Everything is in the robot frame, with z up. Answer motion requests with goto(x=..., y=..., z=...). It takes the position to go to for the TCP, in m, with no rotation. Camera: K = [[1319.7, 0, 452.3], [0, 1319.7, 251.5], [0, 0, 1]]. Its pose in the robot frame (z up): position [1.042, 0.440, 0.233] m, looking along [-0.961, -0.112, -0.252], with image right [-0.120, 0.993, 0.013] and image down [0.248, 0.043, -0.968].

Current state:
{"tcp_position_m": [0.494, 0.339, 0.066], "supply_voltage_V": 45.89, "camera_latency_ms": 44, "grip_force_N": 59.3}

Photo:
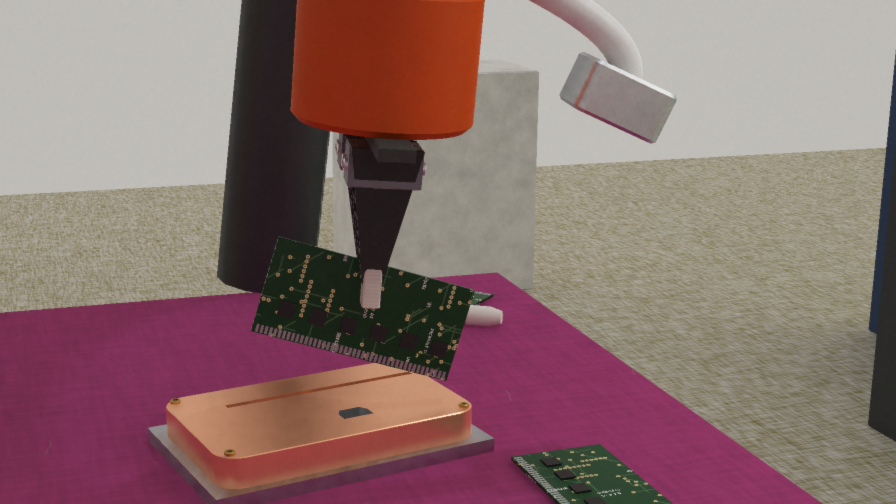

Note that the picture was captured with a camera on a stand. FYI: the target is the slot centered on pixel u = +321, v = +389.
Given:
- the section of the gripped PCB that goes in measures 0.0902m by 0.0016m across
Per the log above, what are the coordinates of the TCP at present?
[0.494, 0.339, 0.066]
